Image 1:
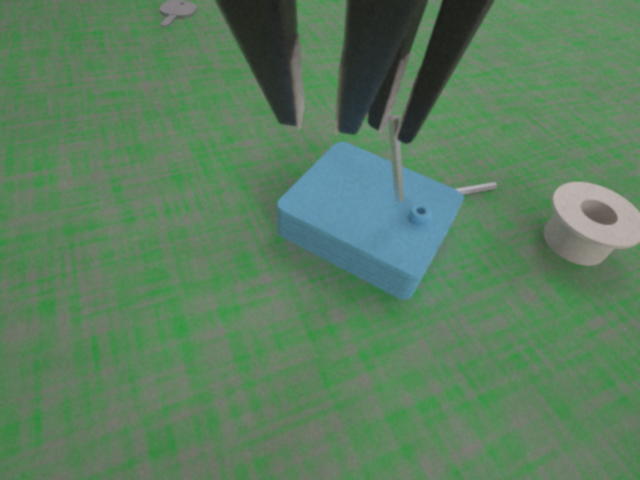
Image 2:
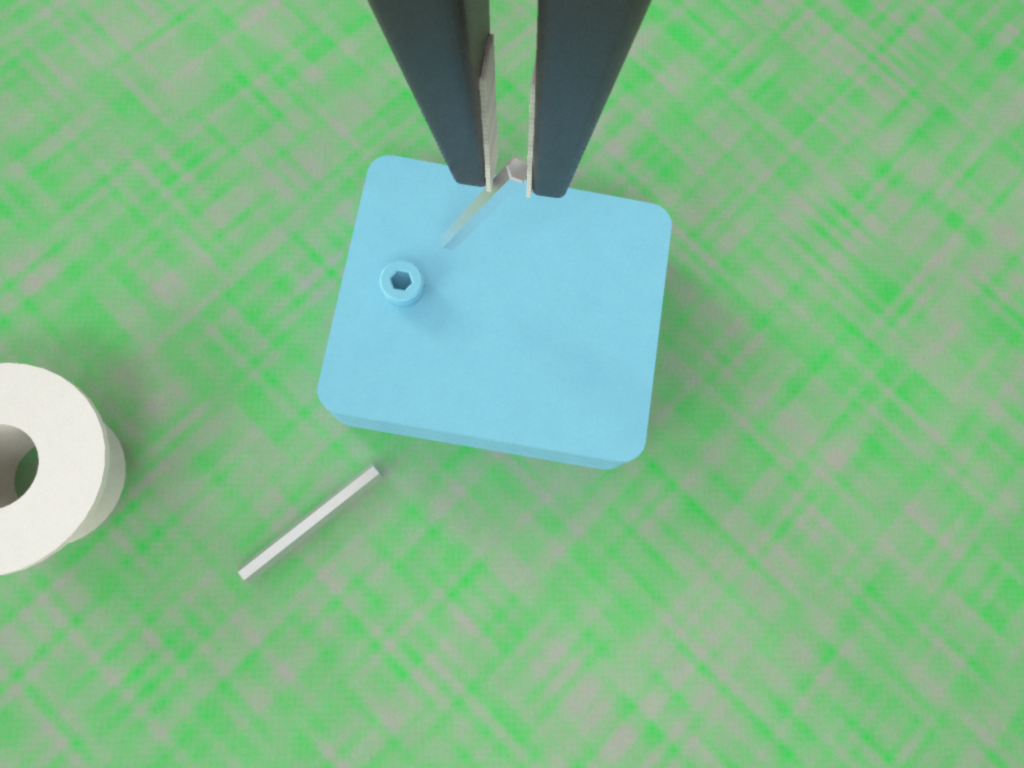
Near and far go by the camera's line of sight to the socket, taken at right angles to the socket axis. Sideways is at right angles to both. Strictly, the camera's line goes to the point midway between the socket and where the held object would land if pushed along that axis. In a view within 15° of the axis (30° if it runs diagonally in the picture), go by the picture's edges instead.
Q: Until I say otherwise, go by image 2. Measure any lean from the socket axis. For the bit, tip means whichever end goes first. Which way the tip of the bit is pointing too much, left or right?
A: It points too much to the left.

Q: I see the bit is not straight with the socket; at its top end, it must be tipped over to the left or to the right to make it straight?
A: It must be tipped to the left.

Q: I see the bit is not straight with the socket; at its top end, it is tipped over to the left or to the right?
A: It is tipped to the right.

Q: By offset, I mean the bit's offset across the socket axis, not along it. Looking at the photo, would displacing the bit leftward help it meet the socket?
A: Yes

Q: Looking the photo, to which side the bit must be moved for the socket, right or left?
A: Left

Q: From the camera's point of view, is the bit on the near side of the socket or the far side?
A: The far side.

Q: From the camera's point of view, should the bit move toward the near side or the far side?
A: Toward the near side.

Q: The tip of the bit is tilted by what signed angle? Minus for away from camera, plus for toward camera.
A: -7.6°
